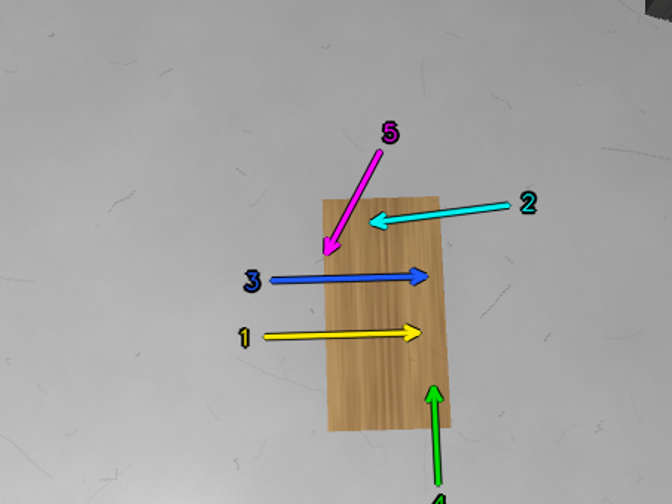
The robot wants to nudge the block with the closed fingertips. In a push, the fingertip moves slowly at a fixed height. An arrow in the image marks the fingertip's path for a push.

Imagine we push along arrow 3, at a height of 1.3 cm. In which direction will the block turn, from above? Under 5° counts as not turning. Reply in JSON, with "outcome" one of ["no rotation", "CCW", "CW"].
{"outcome": "CW"}
